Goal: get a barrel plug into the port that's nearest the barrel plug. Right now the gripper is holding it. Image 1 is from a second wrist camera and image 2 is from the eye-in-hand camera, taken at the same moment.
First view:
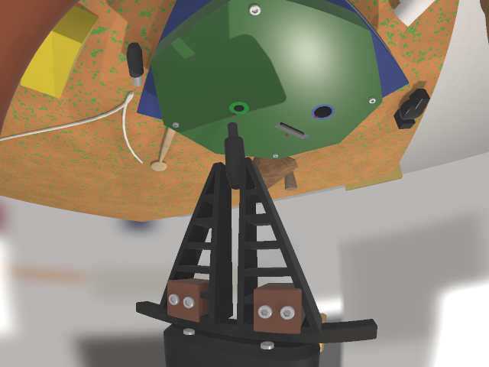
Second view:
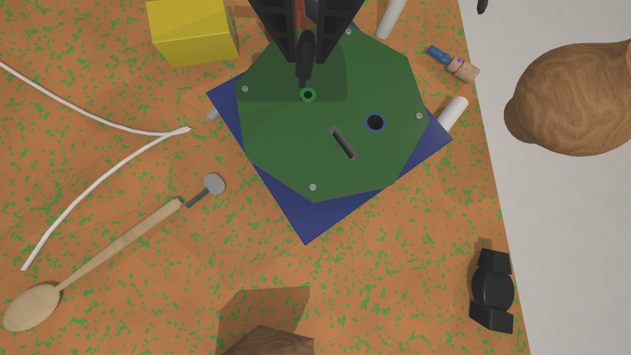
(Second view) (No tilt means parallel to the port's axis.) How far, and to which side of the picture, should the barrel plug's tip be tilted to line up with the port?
5.8° to the right
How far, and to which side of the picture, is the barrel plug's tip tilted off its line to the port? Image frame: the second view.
5.8° to the left
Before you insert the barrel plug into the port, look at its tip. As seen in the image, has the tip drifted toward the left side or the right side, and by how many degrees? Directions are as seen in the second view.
The left side, 5.8 degrees
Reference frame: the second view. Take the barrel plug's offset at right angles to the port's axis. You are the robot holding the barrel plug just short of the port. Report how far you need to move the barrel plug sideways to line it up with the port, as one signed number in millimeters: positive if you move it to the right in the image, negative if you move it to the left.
+3.8 mm
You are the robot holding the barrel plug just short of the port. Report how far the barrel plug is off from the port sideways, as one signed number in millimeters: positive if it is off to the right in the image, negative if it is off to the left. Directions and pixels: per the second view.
-3.8 mm
